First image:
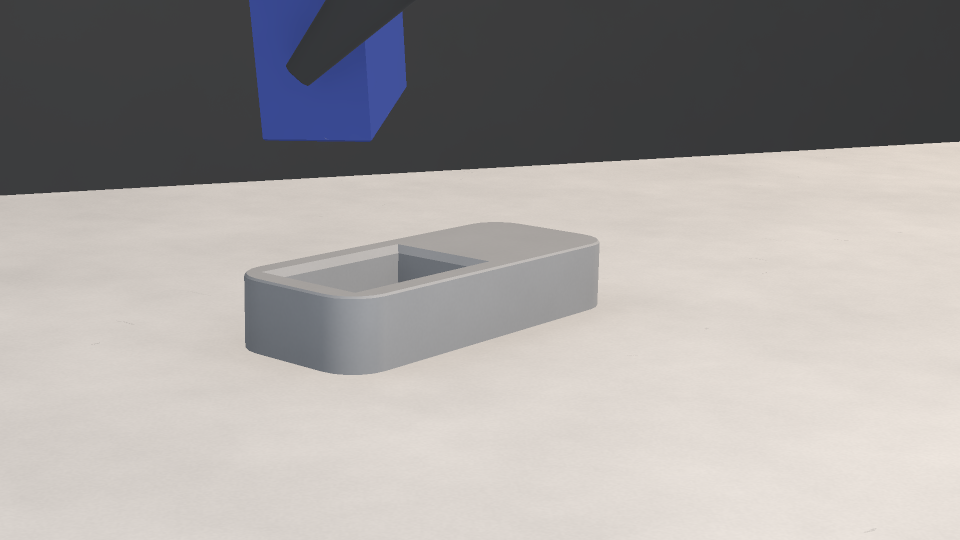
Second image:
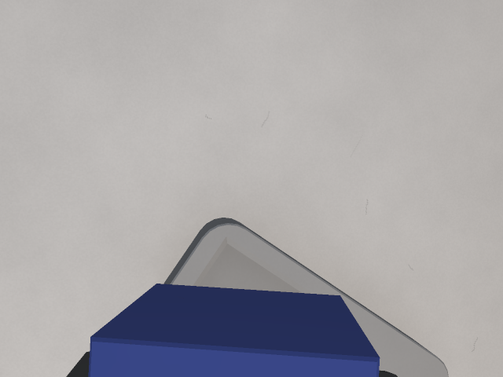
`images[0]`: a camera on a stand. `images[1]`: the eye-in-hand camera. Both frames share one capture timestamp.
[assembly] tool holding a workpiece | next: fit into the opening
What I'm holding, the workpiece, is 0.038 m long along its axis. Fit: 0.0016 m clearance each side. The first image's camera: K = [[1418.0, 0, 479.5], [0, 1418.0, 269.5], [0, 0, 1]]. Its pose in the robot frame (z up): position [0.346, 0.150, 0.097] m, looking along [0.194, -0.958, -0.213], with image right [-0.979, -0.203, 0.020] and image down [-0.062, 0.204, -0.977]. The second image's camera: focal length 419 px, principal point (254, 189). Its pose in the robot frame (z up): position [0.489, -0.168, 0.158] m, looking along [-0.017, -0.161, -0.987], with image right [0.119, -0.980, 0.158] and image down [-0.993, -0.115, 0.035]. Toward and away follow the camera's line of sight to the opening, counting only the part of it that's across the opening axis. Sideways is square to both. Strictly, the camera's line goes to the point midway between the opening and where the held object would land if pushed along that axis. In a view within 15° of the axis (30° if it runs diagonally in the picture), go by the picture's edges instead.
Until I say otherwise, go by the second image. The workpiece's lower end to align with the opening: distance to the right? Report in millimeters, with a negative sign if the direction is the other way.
6.9

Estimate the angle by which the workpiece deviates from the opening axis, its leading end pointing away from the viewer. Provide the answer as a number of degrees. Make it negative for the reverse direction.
7

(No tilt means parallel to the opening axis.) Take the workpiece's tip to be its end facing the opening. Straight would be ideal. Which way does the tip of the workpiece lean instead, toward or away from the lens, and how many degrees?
Away from the lens, 7°

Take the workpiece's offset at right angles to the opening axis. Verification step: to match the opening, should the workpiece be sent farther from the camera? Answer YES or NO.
YES

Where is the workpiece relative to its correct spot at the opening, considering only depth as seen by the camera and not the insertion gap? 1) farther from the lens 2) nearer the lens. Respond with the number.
2

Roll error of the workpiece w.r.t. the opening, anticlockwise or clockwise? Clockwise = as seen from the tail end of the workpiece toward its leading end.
Anticlockwise

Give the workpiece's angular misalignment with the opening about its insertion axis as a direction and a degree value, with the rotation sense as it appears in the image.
anticlockwise 31 deg

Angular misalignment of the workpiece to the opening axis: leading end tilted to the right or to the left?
Right

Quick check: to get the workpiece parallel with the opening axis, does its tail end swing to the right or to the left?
Right
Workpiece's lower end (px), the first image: (338, 113)
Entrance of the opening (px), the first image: (378, 266)
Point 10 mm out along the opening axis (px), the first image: (378, 228)
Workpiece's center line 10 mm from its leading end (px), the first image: (335, 74)
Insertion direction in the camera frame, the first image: [-0.02, 0.98, 0.21]
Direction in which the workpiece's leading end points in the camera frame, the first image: [0.03, 0.92, 0.40]
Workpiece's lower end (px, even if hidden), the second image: (244, 342)
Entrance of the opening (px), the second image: (260, 317)
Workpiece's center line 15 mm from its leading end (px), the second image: (239, 369)
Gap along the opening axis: 40.7 mm
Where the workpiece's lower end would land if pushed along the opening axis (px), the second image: (228, 294)
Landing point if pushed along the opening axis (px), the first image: (338, 274)

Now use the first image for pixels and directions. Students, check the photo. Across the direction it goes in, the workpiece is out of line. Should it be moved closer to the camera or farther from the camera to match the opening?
Farther

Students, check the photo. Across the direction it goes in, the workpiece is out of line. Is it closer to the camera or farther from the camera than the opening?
Closer
